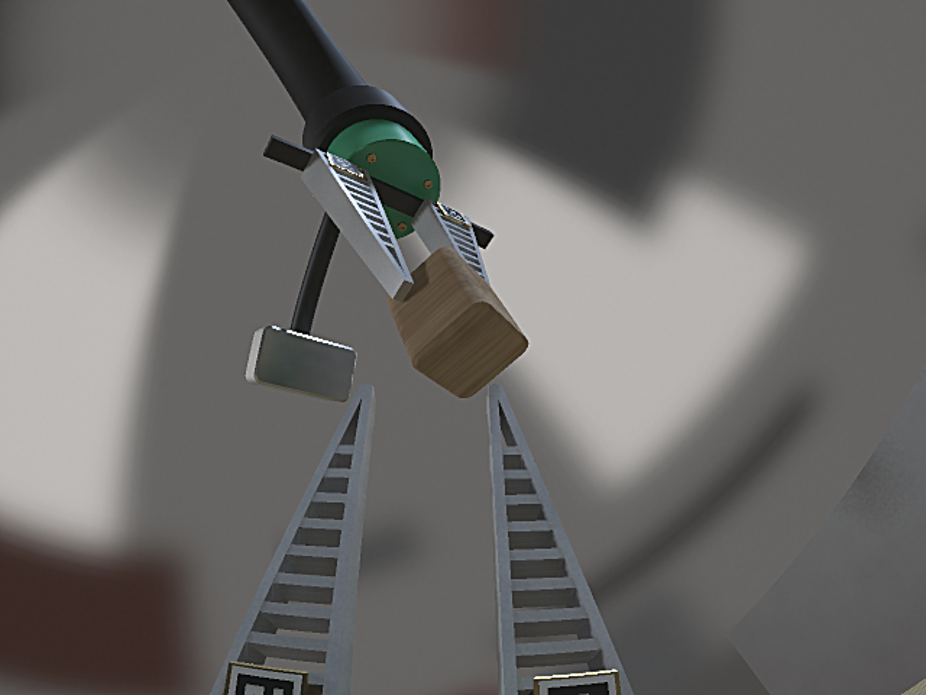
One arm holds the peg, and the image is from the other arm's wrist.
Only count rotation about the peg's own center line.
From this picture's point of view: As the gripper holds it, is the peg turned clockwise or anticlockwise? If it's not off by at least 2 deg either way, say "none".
Clockwise
